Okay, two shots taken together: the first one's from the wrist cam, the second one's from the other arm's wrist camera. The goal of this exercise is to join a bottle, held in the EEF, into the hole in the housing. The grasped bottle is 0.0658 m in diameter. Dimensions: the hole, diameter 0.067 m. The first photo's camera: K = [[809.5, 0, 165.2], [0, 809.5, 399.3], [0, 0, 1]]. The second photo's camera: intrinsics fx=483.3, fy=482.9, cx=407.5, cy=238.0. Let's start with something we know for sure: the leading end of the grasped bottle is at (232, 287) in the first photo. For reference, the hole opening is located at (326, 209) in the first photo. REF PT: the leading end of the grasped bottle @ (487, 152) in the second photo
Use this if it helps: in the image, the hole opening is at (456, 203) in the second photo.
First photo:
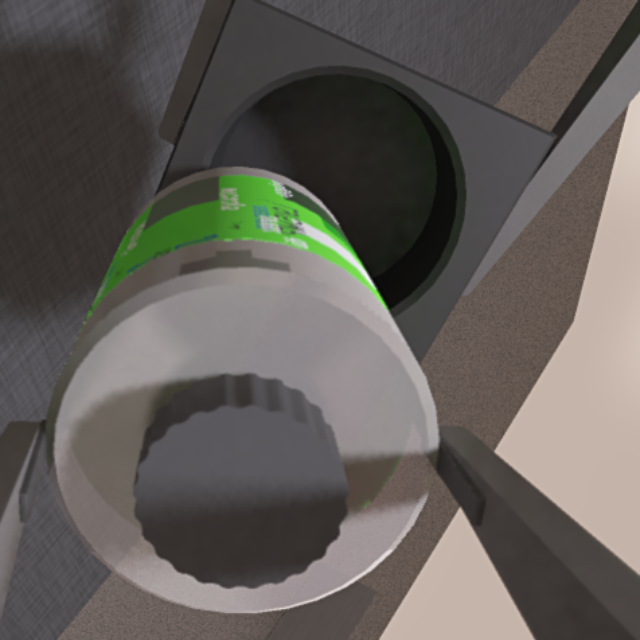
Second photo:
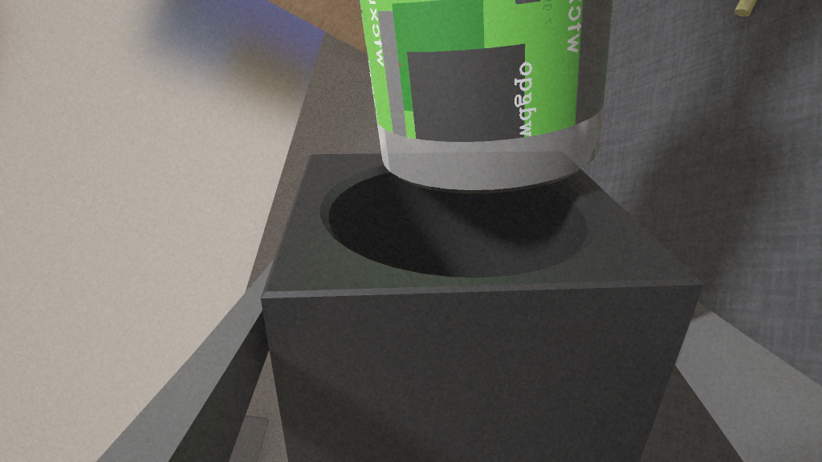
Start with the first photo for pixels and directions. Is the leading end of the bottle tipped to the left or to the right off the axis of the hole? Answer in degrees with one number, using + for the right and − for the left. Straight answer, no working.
-6

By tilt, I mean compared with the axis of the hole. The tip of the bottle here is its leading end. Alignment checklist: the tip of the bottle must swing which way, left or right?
right

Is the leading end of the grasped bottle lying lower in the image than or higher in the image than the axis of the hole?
lower

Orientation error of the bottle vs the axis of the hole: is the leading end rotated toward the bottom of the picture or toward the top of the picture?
up

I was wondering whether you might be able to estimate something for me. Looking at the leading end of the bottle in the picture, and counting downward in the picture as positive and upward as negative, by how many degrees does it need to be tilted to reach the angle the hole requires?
+2°

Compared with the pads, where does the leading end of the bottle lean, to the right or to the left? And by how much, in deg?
4 degrees right
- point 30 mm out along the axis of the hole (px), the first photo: (326, 231)
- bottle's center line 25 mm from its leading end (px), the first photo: (233, 317)
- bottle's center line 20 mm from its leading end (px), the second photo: (485, 87)
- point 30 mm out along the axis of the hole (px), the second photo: (463, 87)
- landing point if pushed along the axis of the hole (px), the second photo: (486, 164)
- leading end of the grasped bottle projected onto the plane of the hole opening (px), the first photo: (233, 283)
